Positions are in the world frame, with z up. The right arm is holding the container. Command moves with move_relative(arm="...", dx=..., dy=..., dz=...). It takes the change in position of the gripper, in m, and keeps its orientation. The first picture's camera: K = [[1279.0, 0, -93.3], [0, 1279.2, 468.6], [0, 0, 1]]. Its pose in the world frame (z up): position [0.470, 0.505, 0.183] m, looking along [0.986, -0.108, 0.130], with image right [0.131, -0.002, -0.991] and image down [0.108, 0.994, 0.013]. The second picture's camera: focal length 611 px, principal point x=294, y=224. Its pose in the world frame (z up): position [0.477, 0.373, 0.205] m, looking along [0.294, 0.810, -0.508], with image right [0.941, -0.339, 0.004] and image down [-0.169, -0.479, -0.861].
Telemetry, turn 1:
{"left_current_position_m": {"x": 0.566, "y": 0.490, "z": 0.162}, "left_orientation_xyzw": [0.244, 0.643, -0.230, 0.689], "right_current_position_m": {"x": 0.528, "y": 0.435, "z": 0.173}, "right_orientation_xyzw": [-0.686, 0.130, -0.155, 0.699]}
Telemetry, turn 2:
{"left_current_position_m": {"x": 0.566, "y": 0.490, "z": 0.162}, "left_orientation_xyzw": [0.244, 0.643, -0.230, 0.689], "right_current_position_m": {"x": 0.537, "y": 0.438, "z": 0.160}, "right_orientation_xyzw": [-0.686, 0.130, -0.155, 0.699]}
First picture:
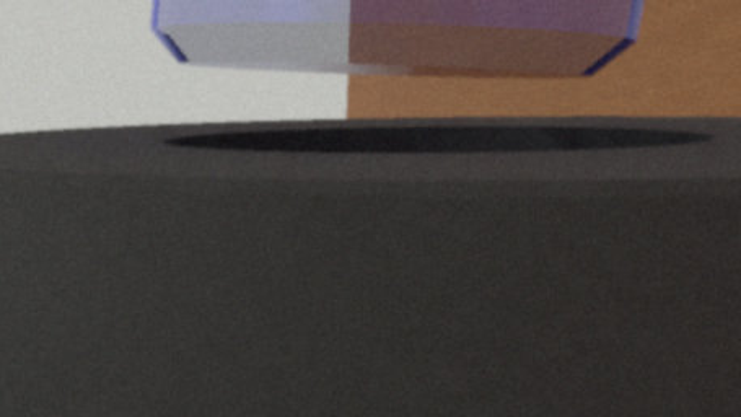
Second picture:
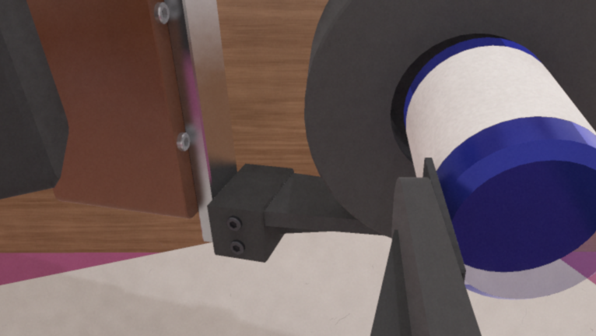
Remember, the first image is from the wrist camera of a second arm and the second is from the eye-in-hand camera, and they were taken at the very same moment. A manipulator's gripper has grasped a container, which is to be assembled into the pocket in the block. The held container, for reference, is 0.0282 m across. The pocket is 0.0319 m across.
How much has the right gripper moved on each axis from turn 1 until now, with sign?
{"x": 0.009, "y": 0.003, "z": -0.013}
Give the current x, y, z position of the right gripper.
{"x": 0.537, "y": 0.438, "z": 0.160}
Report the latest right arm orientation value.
[-0.686, 0.130, -0.155, 0.699]
